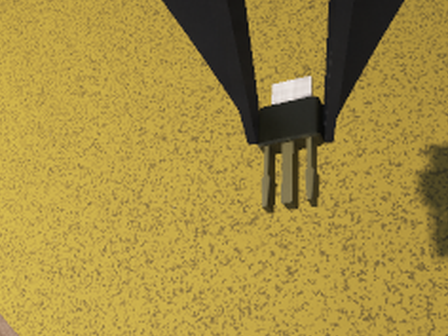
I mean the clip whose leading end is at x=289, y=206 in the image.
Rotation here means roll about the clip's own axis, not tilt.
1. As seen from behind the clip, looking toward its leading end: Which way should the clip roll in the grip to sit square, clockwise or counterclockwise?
counterclockwise

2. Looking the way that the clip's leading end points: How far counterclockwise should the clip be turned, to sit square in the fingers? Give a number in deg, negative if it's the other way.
19

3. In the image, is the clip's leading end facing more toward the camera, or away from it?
toward

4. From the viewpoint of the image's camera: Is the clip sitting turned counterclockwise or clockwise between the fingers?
counterclockwise

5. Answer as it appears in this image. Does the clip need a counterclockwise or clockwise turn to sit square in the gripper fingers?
clockwise
